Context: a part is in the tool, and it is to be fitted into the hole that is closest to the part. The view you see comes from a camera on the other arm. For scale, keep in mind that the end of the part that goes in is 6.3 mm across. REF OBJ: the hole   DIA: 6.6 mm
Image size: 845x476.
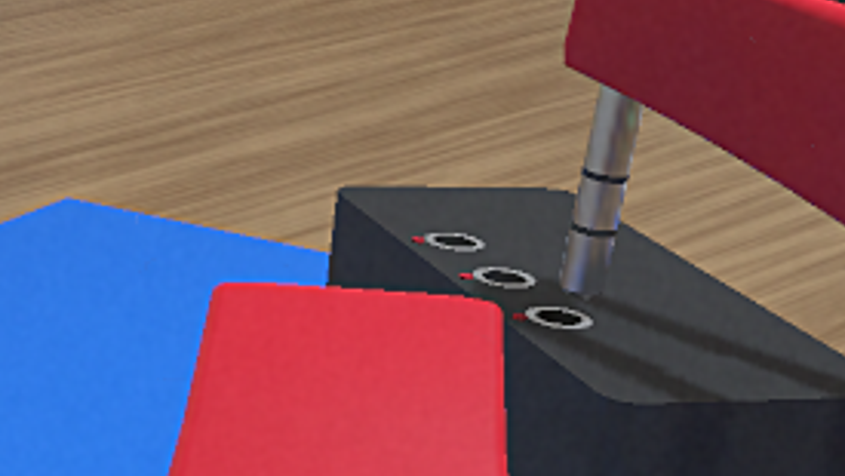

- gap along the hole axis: 3.4 mm
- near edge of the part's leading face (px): (579, 297)
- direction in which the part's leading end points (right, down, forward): [-0.13, 0.87, 0.48]
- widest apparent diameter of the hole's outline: 48 px
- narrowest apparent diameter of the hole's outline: 14 px
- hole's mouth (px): (559, 317)
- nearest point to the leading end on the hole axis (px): (563, 294)
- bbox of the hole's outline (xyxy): [535, 310, 582, 325]
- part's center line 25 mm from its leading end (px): (618, 113)
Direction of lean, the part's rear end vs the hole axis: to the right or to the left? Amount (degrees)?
right, 2°
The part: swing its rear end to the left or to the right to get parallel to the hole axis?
left
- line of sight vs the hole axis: 73°
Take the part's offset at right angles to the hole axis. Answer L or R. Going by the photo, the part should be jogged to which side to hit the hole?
L
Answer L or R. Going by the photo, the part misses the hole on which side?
R
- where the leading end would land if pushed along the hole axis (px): (575, 316)
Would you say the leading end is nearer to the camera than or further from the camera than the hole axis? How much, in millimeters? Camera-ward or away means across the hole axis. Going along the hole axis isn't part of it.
further, 1.9 mm
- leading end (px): (579, 293)
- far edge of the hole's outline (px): (560, 311)
